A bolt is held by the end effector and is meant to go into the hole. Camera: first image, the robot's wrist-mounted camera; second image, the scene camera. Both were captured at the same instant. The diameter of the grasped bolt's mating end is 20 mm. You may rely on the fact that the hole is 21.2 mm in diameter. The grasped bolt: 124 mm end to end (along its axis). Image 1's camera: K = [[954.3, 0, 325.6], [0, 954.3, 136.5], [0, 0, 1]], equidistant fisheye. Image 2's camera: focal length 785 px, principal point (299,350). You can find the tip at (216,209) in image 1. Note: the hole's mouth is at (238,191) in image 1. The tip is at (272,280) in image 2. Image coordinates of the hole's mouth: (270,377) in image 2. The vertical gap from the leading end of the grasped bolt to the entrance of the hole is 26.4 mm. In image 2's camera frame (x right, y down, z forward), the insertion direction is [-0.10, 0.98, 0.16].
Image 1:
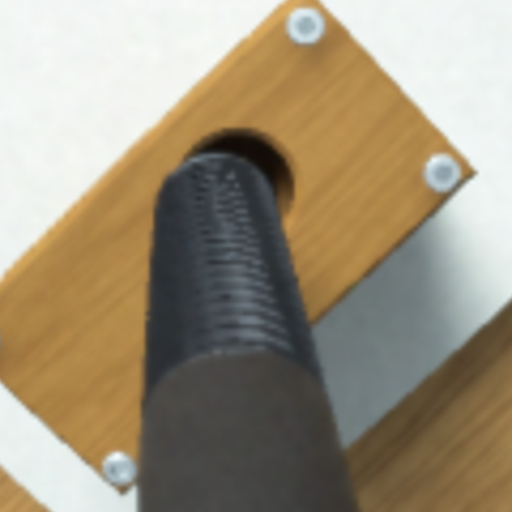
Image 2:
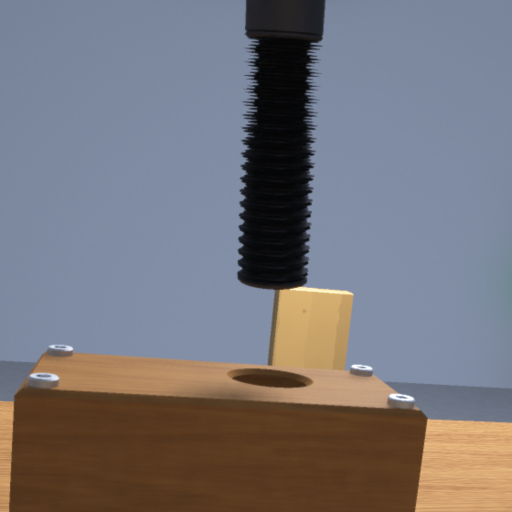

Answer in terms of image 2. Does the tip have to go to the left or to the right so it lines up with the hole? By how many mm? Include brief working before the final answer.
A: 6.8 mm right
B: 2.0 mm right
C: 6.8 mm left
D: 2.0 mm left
Tip at (272,280), hole at (270,377)
Gap along the axis ≈ 26.4 mm
Pushed straight in, it lands at (263,374)
Its miss has a component of 7.2 px to the left
Scale that way ≈ 3.6 px/mm
Offset = 7.2 / 3.6 = 2.0 mm
Answer: B
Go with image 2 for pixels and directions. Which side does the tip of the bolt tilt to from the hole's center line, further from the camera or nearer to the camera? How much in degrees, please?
further, 10 degrees
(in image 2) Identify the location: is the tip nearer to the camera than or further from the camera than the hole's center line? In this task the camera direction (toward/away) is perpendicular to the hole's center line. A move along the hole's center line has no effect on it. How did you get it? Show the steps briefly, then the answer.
Tip at (272,280), hole at (270,377)
Gap along the axis ≈ 26.4 mm
Pushed straight in, it lands at (263,374)
Its miss has a component of 2.4 px further from the camera
Scale that way ≈ 0.72 px/mm
Offset = 2.4 / 0.72 = 3.3 mm
Answer: further
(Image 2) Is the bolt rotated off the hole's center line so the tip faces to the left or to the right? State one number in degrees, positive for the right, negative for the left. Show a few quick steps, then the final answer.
Tip at (272,280)
50 mm back along its center line: (281,89)
If it were straight, that would be at (290,92)
The difference has a component of 9.3 px to the left
At about 3.86 px/mm, that's 9.3 / 3.86 = 2.4 mm
Its tail end leans asin(2.4 / 50) = 3° that way, so its tip points to the right
Answer: 3
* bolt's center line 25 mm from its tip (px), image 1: (222,275)
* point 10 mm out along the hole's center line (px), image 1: (238,200)
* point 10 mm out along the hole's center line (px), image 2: (273,342)
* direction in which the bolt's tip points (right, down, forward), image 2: [-0.06, 0.94, 0.33]
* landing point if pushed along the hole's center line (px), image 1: (219,182)
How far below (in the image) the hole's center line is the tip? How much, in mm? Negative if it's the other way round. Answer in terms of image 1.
-1.7
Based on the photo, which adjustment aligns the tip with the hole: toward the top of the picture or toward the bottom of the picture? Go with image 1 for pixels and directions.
down
